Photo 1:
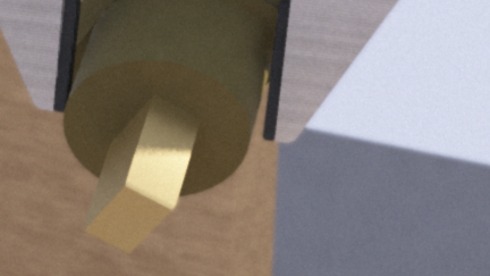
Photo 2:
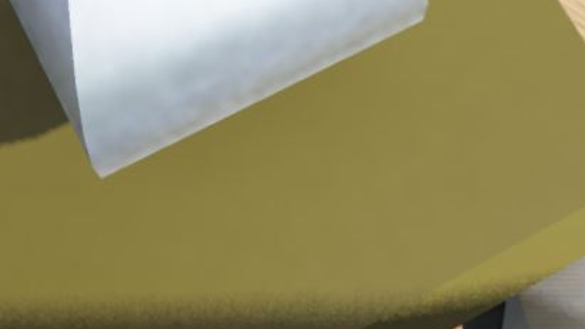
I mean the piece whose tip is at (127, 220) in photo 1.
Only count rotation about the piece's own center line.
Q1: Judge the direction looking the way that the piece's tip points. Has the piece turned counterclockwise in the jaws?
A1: Yes
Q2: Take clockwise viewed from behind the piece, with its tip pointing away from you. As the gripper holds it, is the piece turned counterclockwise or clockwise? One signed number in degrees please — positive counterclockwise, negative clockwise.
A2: 28
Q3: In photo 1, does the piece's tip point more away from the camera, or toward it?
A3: Toward
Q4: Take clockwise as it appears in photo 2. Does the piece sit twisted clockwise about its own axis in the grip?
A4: No
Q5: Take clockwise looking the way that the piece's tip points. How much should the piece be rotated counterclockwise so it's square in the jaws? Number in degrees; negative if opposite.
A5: -28
